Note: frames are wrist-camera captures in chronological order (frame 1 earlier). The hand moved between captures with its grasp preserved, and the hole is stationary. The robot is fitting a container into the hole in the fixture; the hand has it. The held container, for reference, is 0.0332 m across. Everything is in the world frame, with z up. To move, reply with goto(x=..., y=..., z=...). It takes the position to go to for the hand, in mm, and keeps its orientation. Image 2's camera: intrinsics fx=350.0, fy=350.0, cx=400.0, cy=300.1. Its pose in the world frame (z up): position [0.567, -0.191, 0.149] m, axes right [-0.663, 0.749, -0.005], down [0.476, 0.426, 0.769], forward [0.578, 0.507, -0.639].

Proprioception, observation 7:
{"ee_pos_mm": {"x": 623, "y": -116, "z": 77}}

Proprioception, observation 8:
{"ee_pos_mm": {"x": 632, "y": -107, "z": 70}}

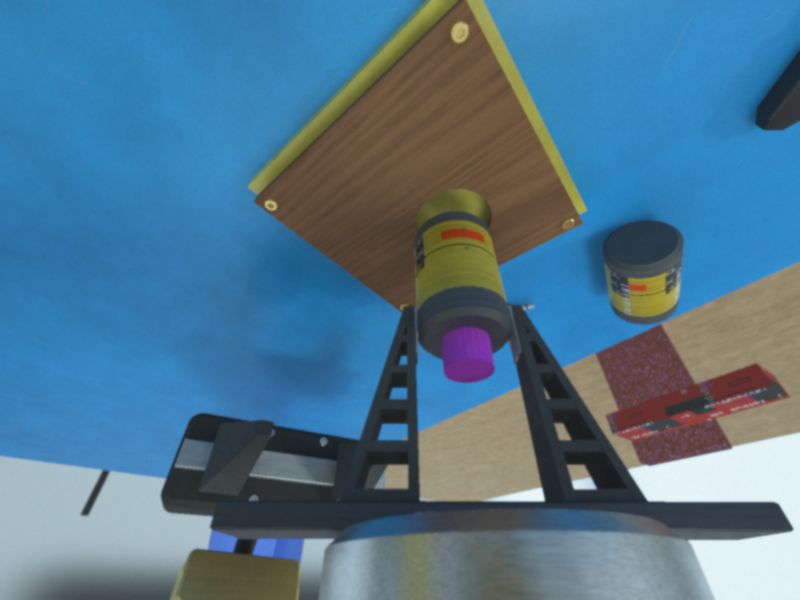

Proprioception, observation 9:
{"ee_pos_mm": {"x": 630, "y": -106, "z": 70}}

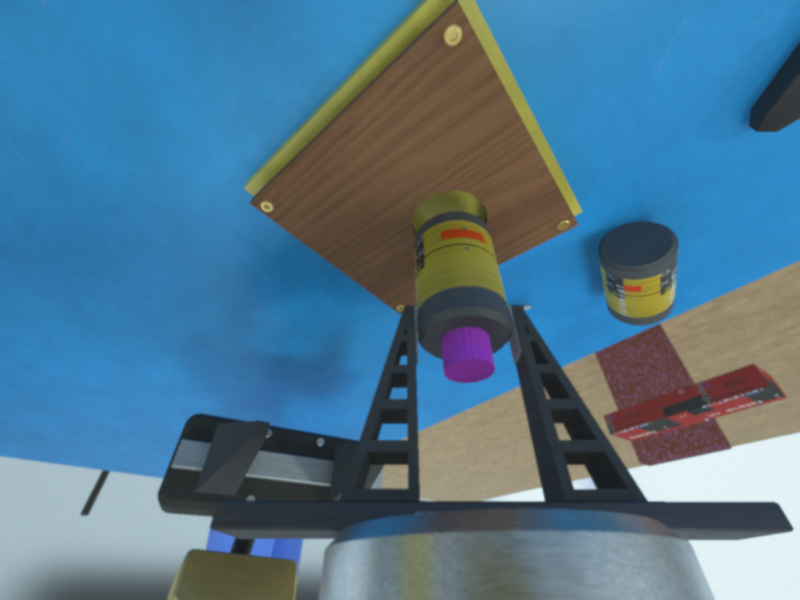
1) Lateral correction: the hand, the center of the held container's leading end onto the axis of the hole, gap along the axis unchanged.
goto(x=630, y=-106, z=70)
